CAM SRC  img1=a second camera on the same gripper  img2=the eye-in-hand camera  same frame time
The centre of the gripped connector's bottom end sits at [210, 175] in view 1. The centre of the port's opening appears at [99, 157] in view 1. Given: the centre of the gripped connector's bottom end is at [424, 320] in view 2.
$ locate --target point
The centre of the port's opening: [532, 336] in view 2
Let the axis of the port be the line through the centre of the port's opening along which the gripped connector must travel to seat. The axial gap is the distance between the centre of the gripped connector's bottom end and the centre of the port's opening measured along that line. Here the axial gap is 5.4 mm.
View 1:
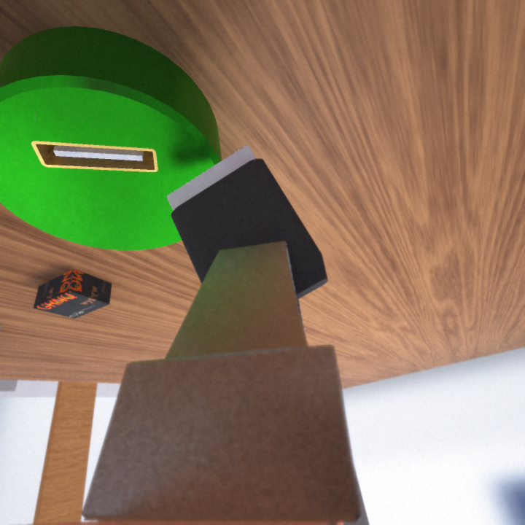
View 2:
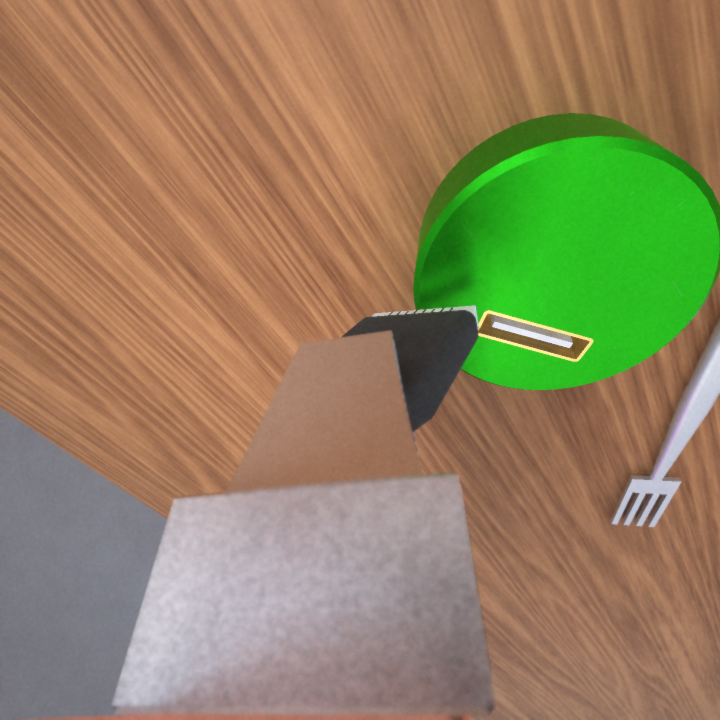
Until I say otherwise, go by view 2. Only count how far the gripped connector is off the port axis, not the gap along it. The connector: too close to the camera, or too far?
Too close
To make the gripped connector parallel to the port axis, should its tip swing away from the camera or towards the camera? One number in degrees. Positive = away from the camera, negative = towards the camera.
-13.8
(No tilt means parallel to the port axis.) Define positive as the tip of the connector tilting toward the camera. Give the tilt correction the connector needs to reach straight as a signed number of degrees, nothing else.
13.8
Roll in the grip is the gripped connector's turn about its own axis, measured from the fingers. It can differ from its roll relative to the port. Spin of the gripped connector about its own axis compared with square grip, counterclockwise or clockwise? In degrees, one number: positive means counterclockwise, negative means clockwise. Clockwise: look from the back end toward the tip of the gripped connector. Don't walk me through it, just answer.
13.9
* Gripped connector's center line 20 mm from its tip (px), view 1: [239, 229]
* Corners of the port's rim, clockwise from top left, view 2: [487, 312], [590, 341], [576, 359], [477, 332]
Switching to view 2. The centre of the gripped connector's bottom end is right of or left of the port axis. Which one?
Left
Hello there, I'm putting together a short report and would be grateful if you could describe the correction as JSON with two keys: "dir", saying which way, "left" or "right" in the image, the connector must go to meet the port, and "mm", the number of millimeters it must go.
{"dir": "right", "mm": 27}
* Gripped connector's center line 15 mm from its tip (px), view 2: [402, 344]
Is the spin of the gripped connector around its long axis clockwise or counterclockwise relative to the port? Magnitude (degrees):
Counterclockwise, 31.3 degrees
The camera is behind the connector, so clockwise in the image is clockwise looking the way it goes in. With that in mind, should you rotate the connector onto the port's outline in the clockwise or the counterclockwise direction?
Rotate it in the clockwise direction.
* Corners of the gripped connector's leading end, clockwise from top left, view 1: [166, 195], [247, 143], [253, 155], [176, 203]
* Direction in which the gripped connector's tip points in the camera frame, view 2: [0.46, -0.44, 0.77]
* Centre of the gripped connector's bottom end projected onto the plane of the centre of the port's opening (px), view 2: [425, 308]
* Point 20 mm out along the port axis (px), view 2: [546, 387]
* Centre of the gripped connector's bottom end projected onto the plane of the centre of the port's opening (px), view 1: [209, 162]
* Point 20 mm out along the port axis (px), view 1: [89, 212]
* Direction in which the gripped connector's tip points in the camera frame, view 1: [-0.46, -0.83, 0.31]
